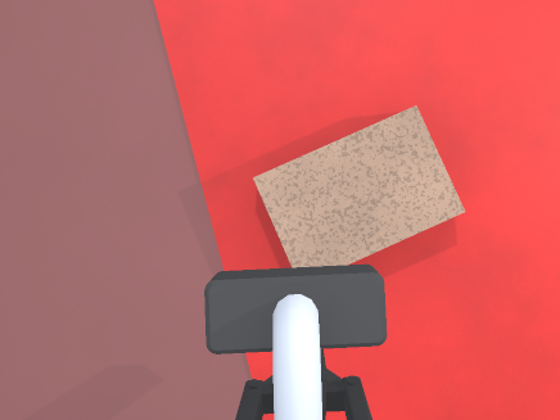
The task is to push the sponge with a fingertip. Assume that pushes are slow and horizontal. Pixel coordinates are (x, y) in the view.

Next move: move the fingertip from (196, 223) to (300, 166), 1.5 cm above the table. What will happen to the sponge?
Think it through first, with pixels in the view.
In the view, it goes mostly right.
The center of mass is at (357, 194).
The push's line passes above the center of mass.
Pushing right, above the center of mass, turns it clockwise.
Answer: It slides, and turns clockwise by about 15° (seen from above).
